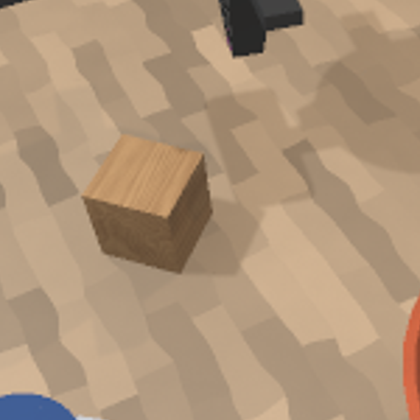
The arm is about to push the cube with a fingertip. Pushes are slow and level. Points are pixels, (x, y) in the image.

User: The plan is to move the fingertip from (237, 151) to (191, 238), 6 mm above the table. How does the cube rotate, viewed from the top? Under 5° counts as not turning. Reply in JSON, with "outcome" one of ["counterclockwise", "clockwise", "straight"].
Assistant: {"outcome": "clockwise"}
